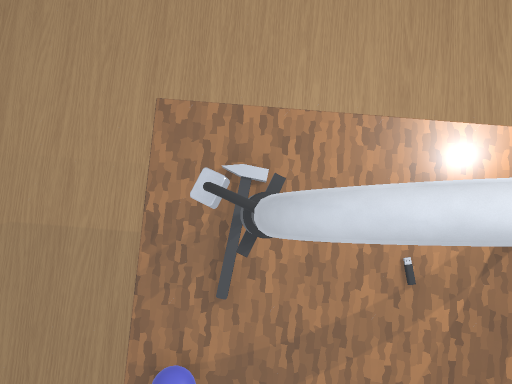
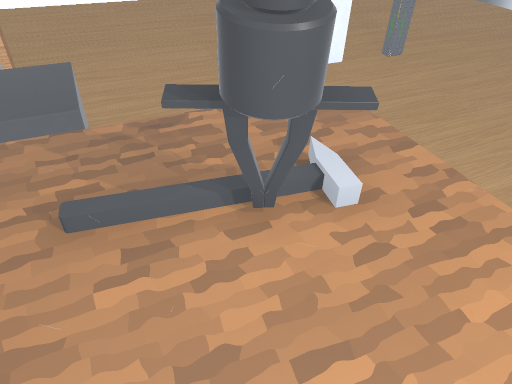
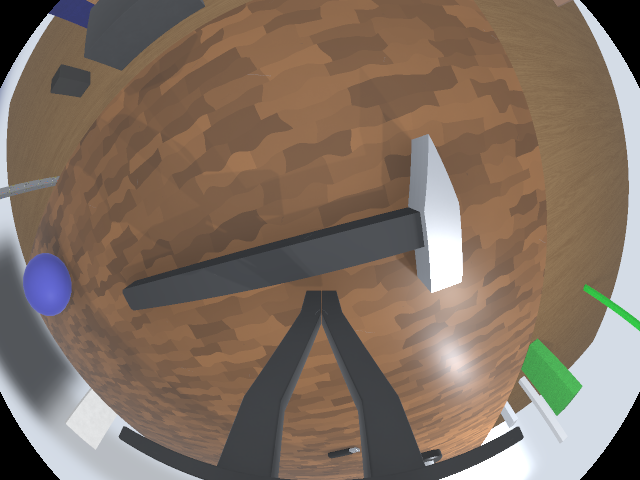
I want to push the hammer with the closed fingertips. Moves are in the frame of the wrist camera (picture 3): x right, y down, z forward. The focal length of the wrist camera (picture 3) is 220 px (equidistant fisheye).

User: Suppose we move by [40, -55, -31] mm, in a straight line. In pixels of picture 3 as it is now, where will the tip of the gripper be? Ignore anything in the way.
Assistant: [408, 192]

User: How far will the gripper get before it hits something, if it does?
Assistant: About 16 mm

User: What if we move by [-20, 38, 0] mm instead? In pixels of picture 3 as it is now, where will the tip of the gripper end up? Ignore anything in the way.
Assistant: [289, 353]

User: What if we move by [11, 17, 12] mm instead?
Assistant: [338, 316]

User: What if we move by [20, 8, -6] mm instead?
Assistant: [357, 311]

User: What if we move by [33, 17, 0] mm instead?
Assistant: [375, 322]
